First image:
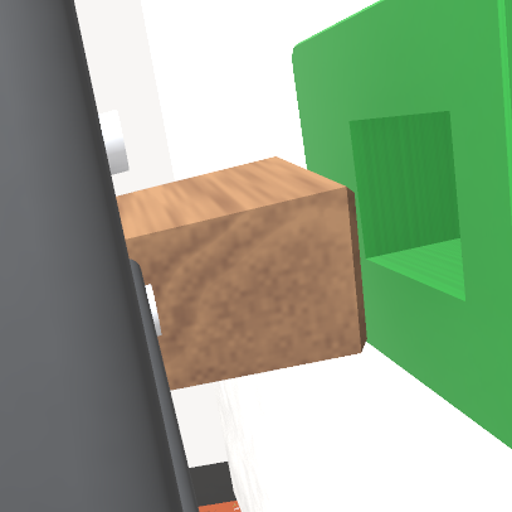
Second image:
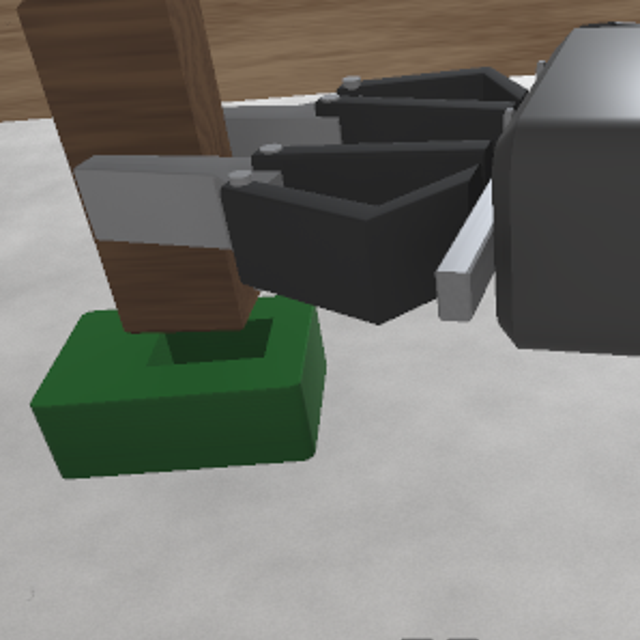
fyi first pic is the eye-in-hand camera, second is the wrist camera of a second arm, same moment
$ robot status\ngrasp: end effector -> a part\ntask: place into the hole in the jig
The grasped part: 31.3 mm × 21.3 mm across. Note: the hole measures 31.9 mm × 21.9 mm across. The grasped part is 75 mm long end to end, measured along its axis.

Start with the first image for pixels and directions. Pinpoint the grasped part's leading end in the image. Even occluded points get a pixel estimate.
[322, 241]

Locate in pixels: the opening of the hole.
[399, 199]

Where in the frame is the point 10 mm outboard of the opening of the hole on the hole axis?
[322, 217]

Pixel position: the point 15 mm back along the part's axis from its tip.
[215, 265]

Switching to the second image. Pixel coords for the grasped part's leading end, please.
[196, 314]

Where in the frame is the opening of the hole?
[211, 341]

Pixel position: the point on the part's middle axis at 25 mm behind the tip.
[171, 222]

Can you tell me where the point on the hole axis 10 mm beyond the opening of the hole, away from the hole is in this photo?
[202, 308]

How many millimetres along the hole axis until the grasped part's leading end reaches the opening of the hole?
10 mm

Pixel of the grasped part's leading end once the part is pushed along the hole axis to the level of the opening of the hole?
[205, 348]

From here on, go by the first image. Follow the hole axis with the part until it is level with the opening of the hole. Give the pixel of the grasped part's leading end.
[399, 224]

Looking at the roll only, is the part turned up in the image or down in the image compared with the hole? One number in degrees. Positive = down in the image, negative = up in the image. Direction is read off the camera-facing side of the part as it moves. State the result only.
6

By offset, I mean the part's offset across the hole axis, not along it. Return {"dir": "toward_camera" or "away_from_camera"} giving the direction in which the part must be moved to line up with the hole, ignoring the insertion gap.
{"dir": "toward_camera"}

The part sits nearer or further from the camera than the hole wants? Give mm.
Further, 2 mm.

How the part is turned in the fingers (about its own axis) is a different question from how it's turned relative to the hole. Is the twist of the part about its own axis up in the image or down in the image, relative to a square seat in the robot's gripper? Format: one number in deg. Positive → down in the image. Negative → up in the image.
-11

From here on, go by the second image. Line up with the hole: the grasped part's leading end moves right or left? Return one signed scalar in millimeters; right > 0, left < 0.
2

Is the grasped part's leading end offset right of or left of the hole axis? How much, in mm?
2 mm left
